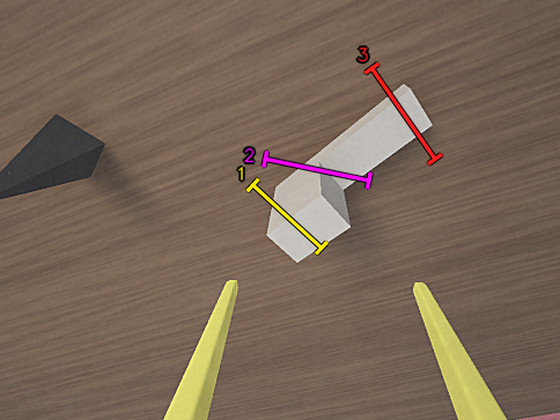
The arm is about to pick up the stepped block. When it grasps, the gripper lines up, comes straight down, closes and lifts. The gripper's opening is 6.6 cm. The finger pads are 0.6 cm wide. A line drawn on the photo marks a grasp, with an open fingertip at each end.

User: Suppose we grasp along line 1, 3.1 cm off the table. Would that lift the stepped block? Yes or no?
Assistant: Yes
